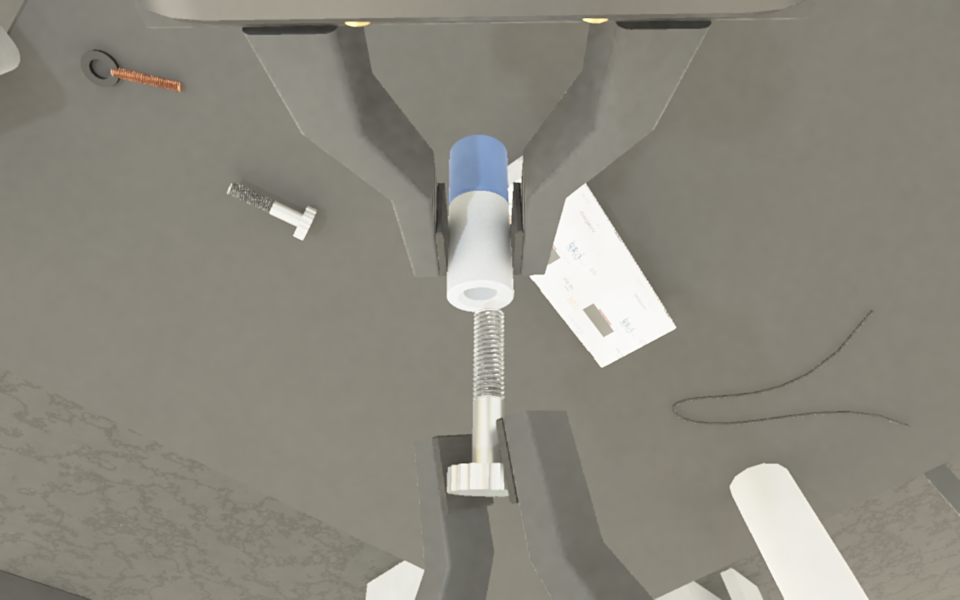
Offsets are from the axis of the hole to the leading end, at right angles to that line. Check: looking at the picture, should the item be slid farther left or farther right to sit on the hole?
Farther left
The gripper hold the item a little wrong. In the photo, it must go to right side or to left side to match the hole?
Left side
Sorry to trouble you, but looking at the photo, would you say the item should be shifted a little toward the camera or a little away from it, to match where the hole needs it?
toward
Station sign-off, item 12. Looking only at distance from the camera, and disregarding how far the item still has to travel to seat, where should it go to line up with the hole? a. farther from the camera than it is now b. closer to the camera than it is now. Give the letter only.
b
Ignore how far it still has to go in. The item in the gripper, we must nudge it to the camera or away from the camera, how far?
To the camera, 1.4 mm.
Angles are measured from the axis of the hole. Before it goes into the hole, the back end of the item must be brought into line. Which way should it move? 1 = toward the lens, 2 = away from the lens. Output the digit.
1
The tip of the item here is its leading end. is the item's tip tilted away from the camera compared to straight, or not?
no
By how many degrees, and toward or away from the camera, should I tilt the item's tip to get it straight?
3 degrees, away from the camera.
